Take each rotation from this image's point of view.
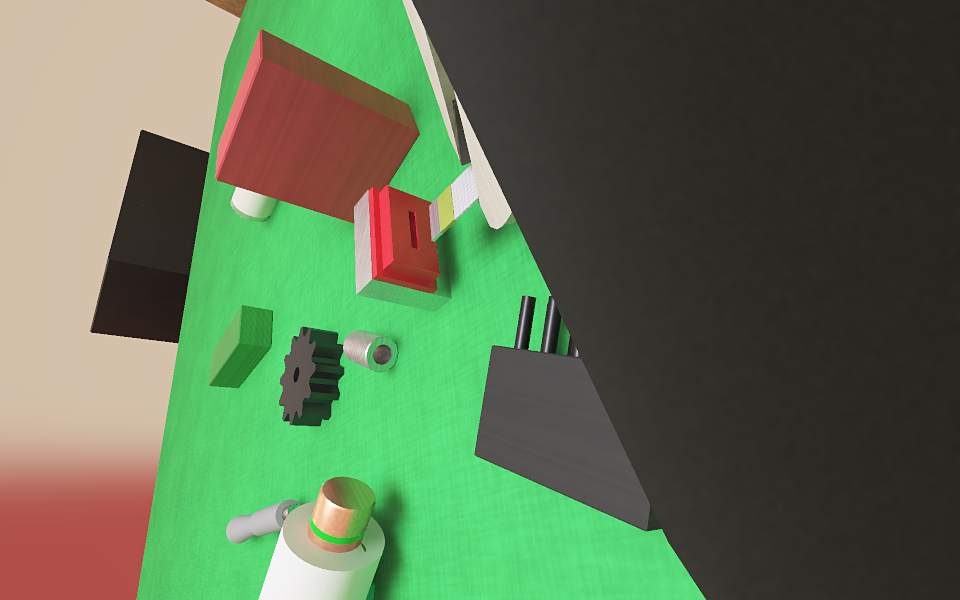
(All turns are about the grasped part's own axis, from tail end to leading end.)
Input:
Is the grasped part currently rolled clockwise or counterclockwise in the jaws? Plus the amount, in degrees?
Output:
clockwise, 23°
